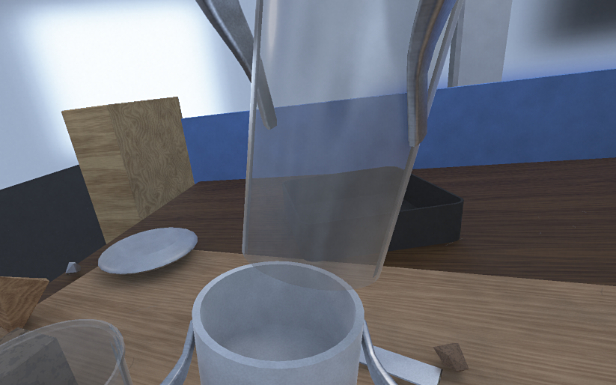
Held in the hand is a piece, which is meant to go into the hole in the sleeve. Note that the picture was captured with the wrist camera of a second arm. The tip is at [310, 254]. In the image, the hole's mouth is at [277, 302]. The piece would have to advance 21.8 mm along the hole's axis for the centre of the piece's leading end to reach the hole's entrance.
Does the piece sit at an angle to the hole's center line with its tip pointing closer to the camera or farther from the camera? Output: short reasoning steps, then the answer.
If it were straight, the piece would be seen about 62° from end-on
It's seen about 67° from end-on
Its back end leans 67 - 62 = 5° farther from the camera, so its tip points closer to the camera
So: Closer
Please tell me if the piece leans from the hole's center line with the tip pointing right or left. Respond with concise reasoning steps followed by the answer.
Tip at [310, 254]
50 mm back along its center line: [333, 120]
If it were straight, that would be at [314, 120]
The difference has a component of 19.5 px right
At about 3.01 px/mm, that's 19.5 / 3.01 = 6.5 mm
Its back end leans asin(6.5 / 50) = 7° that way, so its tip points left
So: Left
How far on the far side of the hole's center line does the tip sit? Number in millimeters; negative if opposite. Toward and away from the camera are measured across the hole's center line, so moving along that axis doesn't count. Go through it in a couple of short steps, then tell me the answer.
Tip at [310, 254], hole at [277, 302]
Gap along the axis ≈ 21.8 mm
Pushed straight in, it lands at [308, 301]
Its miss has a component of 2.2 px farther from the camera
Scale that way ≈ 1.46 px/mm
Offset = 2.2 / 1.46 = 1.5 mm
So: 1.5
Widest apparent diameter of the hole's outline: 156 px
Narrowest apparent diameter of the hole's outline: 96 px
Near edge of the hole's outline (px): [272, 361]
